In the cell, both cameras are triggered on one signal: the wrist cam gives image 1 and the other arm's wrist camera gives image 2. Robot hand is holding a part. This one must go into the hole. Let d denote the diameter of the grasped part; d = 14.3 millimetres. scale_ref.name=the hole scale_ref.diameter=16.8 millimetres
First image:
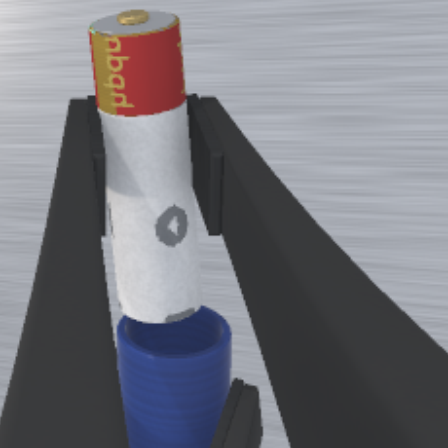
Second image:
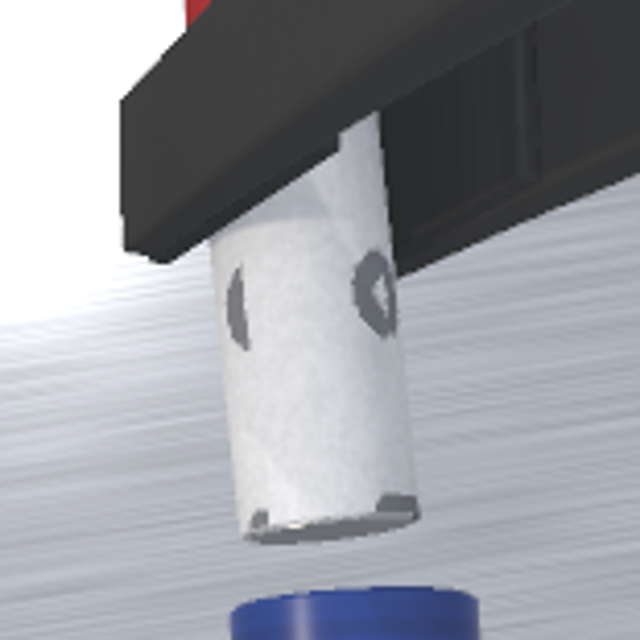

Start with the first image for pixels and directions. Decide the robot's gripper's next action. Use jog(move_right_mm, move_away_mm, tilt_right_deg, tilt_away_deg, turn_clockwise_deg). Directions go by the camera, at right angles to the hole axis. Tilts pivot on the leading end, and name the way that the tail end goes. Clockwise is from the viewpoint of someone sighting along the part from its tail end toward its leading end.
jog(2.1, 1.1, 4, 1, 0)
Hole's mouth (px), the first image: (173, 327)
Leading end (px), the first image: (160, 302)
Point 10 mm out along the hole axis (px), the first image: (172, 276)
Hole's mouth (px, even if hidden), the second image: (352, 603)
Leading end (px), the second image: (330, 531)
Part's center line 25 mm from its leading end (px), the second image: (297, 219)
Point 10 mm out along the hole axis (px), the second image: (346, 479)
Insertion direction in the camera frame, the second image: [0.04, 1.00, -0.08]
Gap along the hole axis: 5.6 mm
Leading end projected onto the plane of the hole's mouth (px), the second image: (334, 601)
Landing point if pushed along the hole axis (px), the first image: (161, 330)
